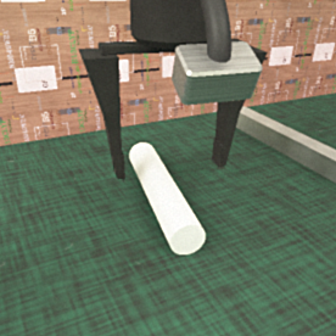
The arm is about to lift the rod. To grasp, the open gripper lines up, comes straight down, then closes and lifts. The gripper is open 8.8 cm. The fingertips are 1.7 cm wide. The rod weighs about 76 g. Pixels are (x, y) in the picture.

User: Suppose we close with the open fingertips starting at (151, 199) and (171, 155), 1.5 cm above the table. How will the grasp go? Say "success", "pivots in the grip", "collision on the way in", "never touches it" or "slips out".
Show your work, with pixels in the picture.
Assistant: Way in: a finger hits the rod at (161, 190).
Answer: collision on the way in
